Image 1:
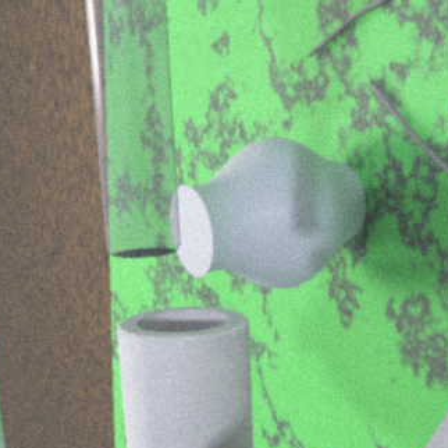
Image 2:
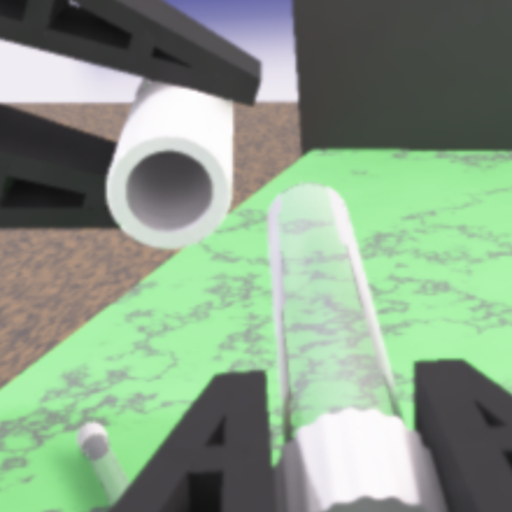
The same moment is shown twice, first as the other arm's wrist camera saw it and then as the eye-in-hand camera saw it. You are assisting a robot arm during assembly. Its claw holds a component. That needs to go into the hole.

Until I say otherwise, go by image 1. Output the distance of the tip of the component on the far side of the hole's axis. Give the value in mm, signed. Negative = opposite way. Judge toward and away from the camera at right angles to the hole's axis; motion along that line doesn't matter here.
17.6
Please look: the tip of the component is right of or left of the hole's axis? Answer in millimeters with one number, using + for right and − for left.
-4.5
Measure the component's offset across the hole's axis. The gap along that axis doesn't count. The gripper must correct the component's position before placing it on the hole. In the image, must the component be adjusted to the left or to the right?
To the right
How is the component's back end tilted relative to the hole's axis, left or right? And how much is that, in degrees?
0°
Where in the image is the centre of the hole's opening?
(182,320)
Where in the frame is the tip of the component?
(144,252)
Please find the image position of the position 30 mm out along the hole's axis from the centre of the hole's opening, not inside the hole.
(167,63)
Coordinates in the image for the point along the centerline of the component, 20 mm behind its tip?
(133,108)
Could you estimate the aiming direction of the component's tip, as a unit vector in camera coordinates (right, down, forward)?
[0.06, 0.96, 0.27]
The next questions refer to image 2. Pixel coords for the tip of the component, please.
(307,219)
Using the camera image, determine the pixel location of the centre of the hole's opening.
(169,192)
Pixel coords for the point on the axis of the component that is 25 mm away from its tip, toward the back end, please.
(320,294)
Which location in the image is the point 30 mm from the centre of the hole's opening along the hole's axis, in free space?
(155,278)
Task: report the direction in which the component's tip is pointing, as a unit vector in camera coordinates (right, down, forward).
[-0.11, -0.29, 0.95]
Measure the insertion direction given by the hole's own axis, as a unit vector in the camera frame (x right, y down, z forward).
[-0.11, -0.29, 0.95]
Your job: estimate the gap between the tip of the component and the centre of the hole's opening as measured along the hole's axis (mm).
6.2
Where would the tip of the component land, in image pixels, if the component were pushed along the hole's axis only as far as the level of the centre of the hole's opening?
(304,203)
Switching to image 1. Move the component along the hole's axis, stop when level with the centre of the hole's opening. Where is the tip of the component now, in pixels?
(147,294)
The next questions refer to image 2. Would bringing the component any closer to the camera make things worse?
No
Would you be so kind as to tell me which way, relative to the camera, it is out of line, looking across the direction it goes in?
Away from the camera
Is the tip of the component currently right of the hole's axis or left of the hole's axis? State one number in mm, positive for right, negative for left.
18.1
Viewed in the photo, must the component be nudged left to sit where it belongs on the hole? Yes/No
Yes
